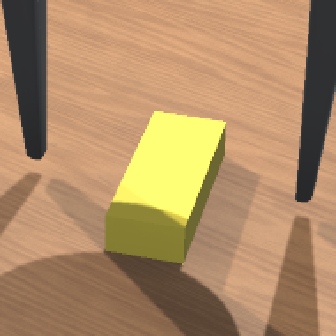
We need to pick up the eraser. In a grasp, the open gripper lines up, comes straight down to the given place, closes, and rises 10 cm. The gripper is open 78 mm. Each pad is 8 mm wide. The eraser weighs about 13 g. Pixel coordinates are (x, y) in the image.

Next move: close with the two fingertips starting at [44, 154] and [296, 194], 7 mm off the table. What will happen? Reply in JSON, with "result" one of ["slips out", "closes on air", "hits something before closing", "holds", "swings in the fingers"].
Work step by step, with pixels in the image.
Way in: clear.
The fingers overlap it by 6 mm from their tips.
Width at the pads: 22 mm
Once gripped, the pads press on it head-on.
Weight: about 13 g
Center of mass: [168, 183], 4 mm horizontally from the middle of where it's gripped
The pads can hold that.
Answer: {"result": "holds"}
